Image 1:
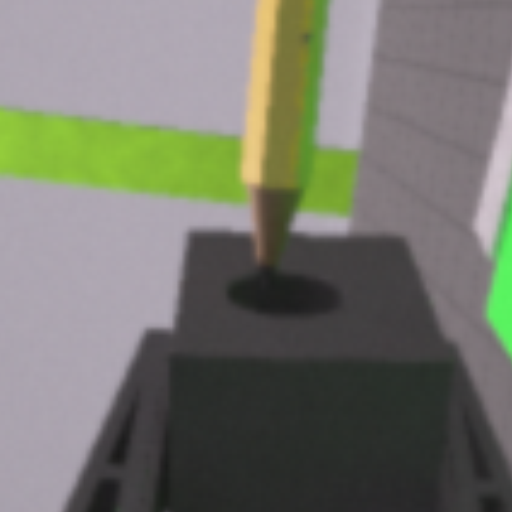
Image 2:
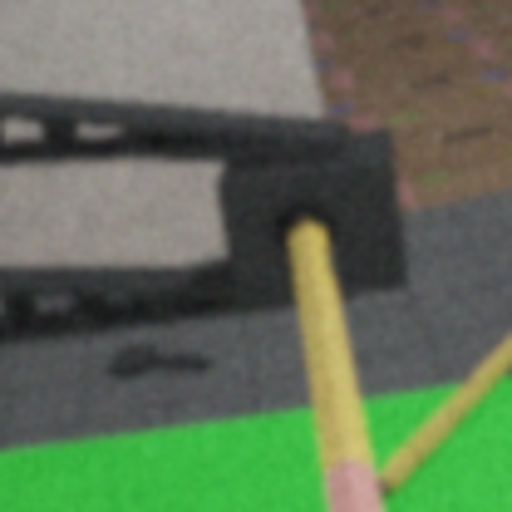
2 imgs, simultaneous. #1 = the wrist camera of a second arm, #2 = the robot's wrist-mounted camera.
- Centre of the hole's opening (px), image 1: (286, 292)
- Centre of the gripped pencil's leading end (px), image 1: (266, 288)
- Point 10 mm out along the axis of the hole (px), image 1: (290, 212)
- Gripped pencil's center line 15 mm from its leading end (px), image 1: (278, 165)
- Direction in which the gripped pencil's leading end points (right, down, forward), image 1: [-0.10, 0.99, 0.10]
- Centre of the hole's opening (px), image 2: (303, 229)
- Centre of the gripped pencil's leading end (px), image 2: (304, 219)
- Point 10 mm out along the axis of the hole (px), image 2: (301, 245)
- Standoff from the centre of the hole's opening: 0.2 mm
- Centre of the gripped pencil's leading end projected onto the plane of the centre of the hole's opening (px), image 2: (304, 219)
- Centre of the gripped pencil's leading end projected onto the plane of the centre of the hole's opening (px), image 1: (266, 290)

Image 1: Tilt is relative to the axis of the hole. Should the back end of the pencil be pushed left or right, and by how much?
Left, 3.0°

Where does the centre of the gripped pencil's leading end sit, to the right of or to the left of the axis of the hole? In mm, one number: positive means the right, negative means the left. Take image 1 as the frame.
-2.5

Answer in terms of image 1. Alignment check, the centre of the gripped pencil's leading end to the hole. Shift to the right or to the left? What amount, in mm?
2.5 mm right

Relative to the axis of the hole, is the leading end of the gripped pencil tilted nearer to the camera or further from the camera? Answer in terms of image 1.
Nearer

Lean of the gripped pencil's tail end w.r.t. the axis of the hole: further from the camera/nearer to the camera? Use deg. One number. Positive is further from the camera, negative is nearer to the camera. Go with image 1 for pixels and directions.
6.4
